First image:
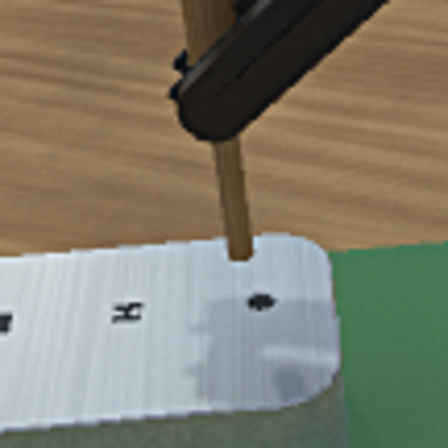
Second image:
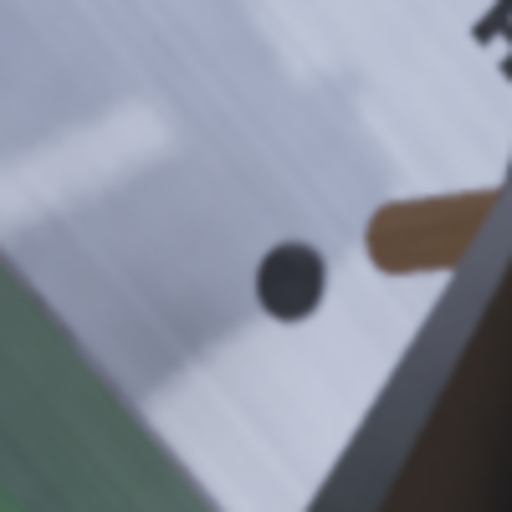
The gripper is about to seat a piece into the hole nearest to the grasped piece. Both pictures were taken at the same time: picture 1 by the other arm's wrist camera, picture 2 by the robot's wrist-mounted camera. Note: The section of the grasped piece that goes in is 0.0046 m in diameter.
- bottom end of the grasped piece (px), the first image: [241, 254]
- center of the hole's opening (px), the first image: [261, 300]
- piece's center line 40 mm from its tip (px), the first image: [212, 41]
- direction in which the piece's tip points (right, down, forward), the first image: [0.09, 0.91, 0.40]
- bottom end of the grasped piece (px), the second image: [395, 238]
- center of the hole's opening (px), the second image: [293, 280]
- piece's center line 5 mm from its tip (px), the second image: [440, 232]
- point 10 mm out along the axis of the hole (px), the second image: [369, 268]
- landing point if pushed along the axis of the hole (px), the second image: [319, 251]
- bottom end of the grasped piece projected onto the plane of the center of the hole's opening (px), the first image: [246, 302]
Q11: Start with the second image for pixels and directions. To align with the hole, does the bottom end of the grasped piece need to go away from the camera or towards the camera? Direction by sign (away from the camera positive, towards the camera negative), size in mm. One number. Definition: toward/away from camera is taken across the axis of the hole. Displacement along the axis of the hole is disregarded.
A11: -2.1
